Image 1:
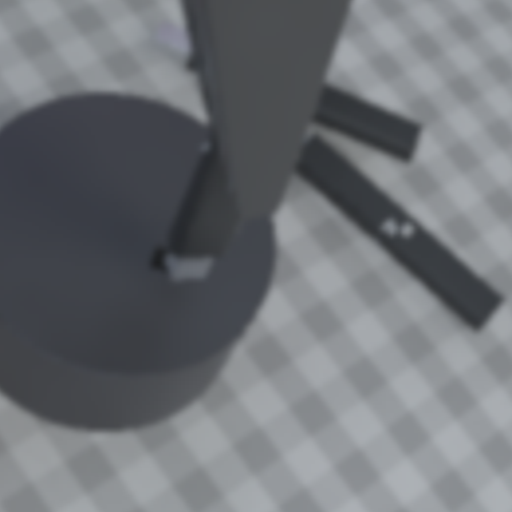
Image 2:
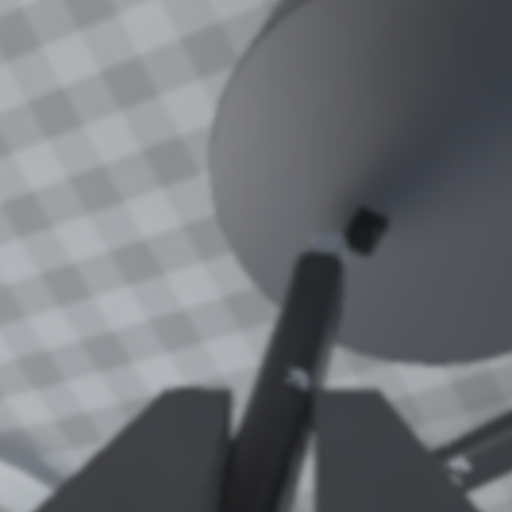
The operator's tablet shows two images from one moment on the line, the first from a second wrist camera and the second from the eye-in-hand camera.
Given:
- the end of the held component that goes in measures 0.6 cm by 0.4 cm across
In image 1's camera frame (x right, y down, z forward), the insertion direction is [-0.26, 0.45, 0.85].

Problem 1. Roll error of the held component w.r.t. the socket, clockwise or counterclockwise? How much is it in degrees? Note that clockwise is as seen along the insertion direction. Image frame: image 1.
24.5 deg counterclockwise
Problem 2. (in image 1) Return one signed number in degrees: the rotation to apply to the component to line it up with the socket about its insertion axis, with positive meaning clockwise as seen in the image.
24.5
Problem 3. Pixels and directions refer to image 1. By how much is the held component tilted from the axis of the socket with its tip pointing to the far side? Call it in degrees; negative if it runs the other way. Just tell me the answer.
0.0
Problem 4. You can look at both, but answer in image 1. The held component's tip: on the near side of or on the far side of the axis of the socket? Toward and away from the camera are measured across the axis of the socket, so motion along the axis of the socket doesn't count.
Near side
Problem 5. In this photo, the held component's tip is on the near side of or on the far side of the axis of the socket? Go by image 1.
Near side
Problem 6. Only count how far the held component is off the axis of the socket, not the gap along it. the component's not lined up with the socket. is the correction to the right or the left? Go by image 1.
to the left
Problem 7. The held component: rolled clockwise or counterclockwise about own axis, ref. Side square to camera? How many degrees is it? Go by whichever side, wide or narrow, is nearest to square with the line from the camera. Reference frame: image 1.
Unclear from this view: probably between 18.0 deg counterclockwise and 49.0 deg counterclockwise. I'd look again from closer, or from another side.
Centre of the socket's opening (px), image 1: [171, 261]
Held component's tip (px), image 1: [185, 268]
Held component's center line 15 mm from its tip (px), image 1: [206, 223]
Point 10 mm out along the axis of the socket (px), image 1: [183, 233]
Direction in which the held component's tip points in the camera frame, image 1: [-0.26, 0.45, 0.85]
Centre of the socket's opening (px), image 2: [364, 232]
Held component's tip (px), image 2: [329, 253]
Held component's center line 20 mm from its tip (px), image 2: [304, 337]
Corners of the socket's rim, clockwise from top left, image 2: [359, 205], [391, 219], [369, 258], [338, 243]
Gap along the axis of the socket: 5 mm
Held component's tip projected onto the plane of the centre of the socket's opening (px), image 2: [334, 235]
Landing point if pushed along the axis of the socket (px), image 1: [179, 281]
